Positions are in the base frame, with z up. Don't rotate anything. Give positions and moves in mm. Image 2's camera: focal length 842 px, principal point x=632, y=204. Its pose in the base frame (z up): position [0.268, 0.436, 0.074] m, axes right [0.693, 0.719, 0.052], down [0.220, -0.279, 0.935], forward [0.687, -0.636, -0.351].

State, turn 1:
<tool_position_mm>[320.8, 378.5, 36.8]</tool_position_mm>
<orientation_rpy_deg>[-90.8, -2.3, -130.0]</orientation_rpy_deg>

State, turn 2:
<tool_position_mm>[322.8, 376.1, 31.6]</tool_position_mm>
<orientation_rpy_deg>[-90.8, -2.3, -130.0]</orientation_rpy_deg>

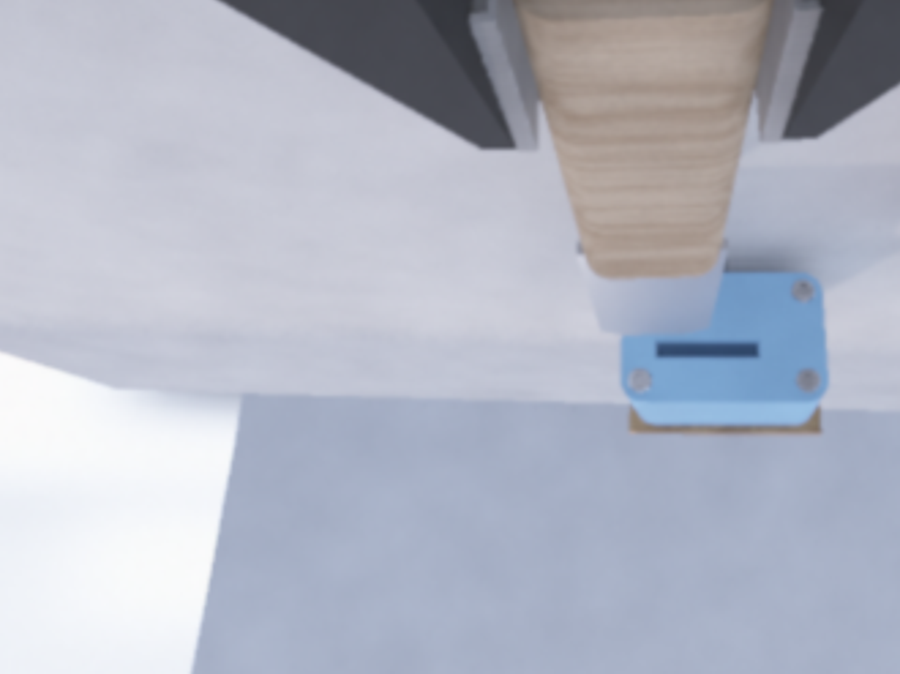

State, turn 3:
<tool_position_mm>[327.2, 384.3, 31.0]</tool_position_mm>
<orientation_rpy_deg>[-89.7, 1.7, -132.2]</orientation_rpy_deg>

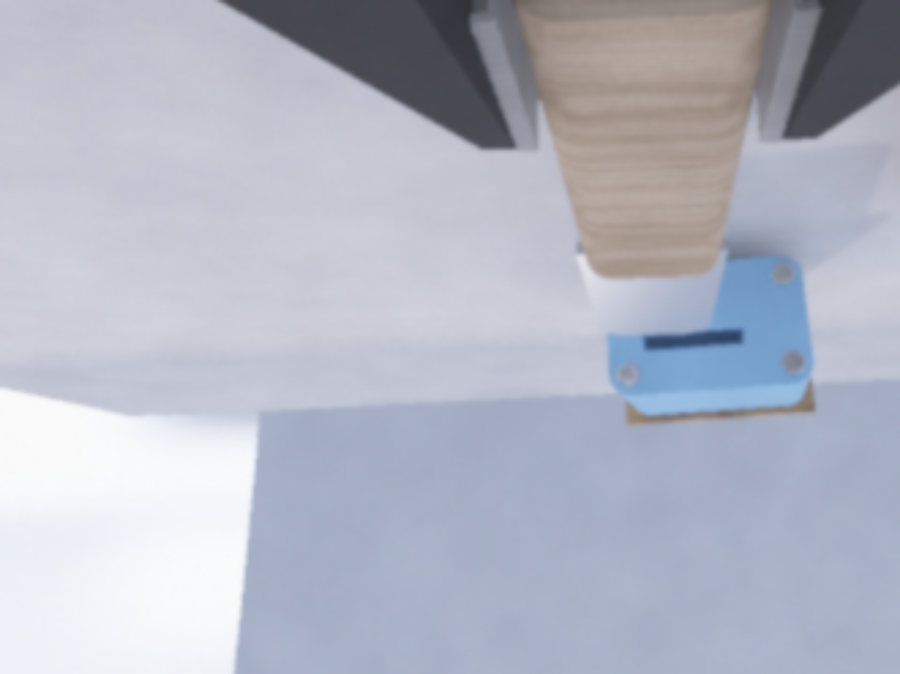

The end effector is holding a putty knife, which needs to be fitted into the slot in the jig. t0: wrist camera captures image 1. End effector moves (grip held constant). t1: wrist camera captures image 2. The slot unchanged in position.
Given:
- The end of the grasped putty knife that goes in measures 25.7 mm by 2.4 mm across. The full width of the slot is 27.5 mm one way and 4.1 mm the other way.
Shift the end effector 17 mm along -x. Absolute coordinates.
[310.2, 384.3, 31.0]
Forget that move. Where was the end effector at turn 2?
[322.8, 376.1, 31.6]
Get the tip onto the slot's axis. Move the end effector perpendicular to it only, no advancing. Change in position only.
[4.5, 6.2, -2.5]
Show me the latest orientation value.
[-89.7, 1.7, -132.2]
